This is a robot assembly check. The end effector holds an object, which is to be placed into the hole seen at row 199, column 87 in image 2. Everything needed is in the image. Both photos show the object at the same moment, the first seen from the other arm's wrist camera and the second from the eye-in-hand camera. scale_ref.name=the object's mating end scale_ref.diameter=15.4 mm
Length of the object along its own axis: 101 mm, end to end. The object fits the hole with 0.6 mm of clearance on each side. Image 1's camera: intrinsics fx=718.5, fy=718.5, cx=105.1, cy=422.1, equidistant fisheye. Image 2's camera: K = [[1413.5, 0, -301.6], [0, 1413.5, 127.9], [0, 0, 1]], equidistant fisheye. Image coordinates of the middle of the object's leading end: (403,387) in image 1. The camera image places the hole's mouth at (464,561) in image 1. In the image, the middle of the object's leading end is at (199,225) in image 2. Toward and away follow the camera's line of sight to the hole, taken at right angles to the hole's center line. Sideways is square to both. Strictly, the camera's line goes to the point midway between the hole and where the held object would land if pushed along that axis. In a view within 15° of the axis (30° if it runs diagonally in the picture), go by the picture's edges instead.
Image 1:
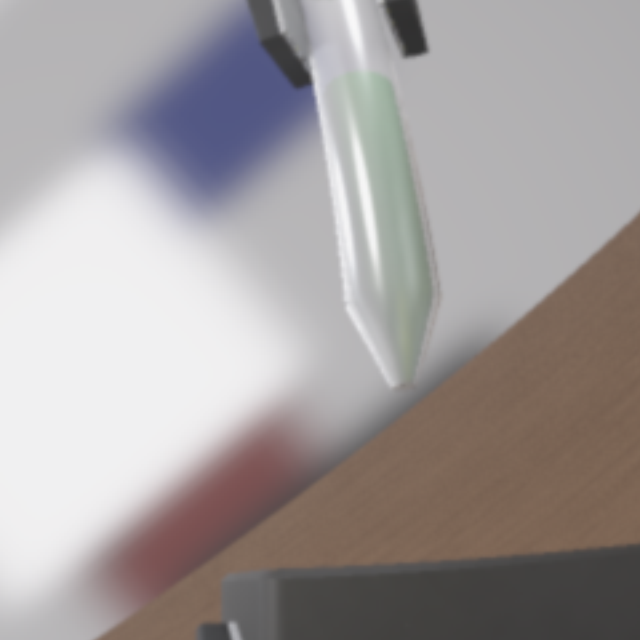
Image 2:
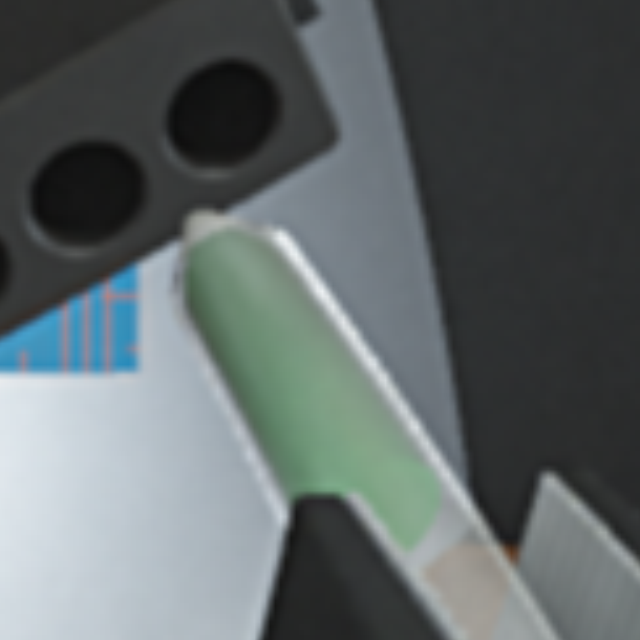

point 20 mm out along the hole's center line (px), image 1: (455,435)
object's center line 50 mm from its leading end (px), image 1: (363,116)
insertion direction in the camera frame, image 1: [0.00, 0.97, -0.23]
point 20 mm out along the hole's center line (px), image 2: (124,270)
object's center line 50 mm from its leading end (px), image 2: (354,480)
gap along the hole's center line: 26.6 mm
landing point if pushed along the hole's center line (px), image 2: (139,135)
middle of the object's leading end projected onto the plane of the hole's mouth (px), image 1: (416,564)

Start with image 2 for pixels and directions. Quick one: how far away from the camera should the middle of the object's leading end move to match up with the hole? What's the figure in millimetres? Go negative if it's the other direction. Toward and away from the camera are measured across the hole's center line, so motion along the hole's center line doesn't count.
4.3

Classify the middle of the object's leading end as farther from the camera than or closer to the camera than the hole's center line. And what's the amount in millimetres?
closer, 4.3 mm

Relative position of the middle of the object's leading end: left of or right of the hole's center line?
right

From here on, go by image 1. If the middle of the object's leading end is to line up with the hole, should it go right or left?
right
